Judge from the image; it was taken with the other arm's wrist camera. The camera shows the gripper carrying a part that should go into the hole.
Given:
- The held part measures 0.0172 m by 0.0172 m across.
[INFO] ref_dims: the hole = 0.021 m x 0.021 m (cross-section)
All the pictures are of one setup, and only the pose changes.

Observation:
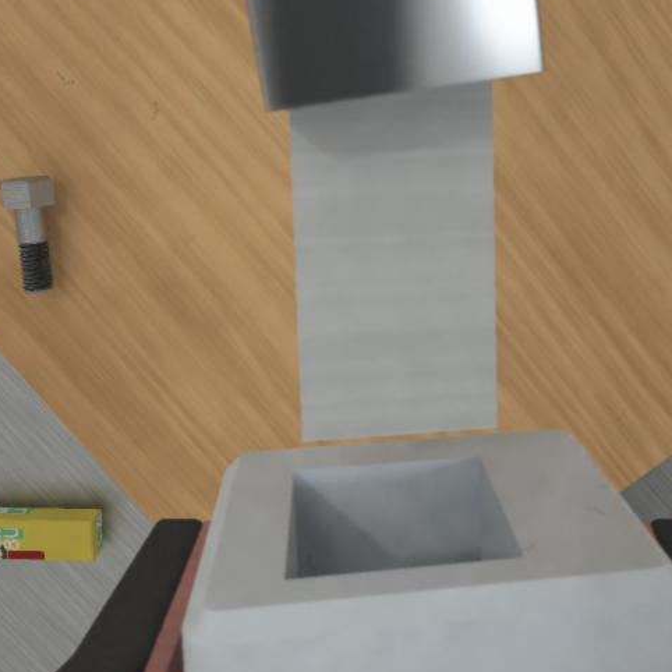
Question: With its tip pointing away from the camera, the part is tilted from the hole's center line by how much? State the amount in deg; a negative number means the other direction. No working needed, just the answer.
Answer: 0

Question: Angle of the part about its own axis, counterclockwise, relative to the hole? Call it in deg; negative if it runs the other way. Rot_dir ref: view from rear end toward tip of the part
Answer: 0

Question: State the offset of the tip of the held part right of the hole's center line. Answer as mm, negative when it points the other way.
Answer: 0.0
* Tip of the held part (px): (392,399)
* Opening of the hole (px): (396,509)

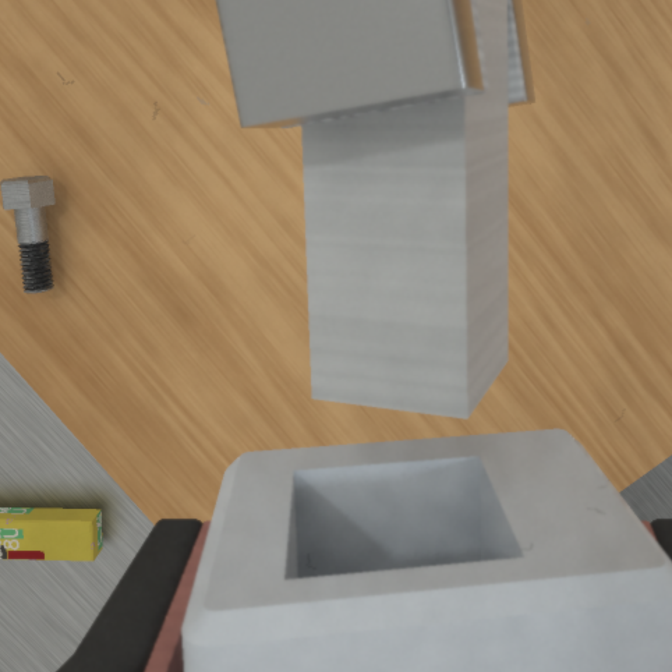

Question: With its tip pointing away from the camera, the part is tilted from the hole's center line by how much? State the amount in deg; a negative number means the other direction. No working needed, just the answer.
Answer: +2

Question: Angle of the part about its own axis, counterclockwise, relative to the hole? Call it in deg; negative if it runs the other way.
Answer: -27

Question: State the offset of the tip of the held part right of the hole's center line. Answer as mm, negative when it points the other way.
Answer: +2.5
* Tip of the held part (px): (415,378)
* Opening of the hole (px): (396,509)

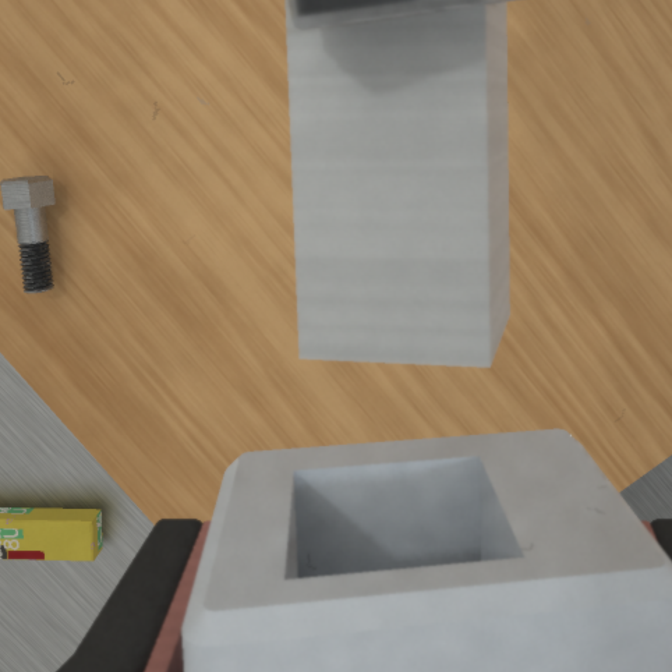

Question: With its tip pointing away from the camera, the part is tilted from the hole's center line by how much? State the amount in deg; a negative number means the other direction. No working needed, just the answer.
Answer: 0

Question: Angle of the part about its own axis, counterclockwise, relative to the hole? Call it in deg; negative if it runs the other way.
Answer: -19

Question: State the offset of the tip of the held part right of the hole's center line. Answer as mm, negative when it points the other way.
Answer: +2.2
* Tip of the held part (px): (413,335)
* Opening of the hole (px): (396,509)
